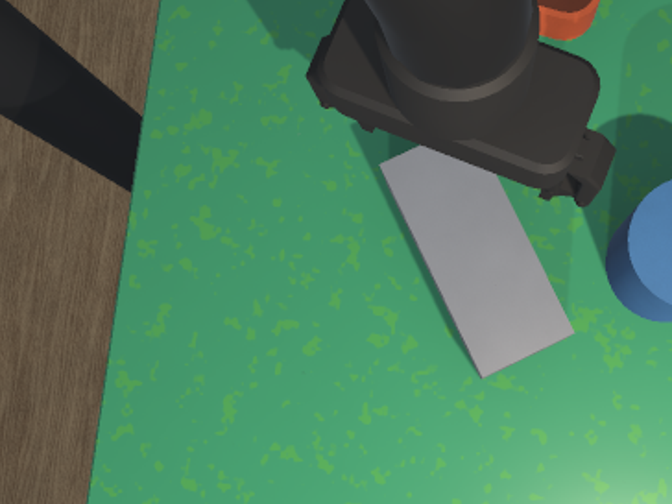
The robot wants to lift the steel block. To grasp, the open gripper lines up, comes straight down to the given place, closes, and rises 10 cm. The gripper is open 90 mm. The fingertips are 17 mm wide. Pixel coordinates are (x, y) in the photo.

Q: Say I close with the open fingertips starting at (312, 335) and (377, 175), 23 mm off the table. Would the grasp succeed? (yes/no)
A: no
